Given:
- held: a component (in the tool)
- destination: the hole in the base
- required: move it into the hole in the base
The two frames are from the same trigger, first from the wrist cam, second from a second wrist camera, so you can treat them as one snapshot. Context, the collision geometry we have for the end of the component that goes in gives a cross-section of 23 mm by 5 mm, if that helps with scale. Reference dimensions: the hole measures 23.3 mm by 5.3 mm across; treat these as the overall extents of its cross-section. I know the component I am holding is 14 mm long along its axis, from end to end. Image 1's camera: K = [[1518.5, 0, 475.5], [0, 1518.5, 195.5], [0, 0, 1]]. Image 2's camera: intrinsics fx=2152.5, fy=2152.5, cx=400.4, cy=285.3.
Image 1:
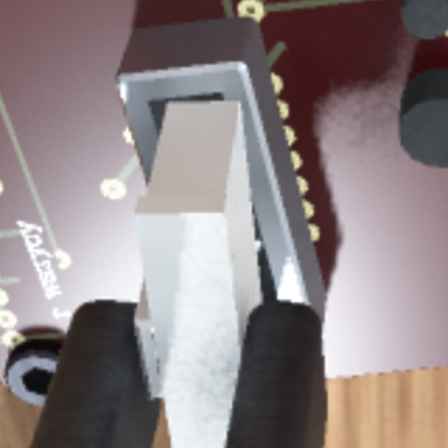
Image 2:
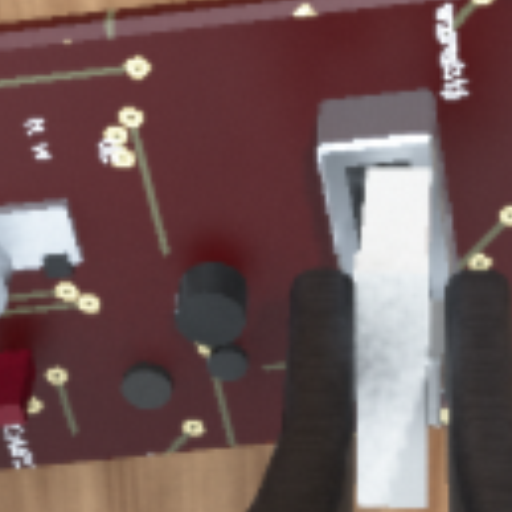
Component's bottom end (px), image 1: (220, 231)
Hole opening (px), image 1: (223, 228)
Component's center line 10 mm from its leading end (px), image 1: (206, 320)
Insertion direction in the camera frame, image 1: [0.00, -0.59, 0.81]
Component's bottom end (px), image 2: (399, 279)
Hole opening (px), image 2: (397, 277)
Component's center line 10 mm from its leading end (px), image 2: (394, 358)
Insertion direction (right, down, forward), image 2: [0.00, -0.63, 0.78]
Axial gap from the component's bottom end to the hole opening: 0 mm
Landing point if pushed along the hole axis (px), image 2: (399, 276)
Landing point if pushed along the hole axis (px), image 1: (221, 228)
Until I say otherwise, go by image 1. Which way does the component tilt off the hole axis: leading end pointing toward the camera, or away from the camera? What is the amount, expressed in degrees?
Away, 1°
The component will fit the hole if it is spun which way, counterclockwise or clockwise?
counterclockwise
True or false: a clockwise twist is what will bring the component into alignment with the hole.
False
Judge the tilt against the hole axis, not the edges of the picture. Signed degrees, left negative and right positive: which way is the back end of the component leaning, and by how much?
+2°
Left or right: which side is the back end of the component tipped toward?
Right
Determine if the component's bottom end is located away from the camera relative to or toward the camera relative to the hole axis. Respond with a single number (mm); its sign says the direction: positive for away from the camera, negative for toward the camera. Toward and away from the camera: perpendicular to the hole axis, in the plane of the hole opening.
0
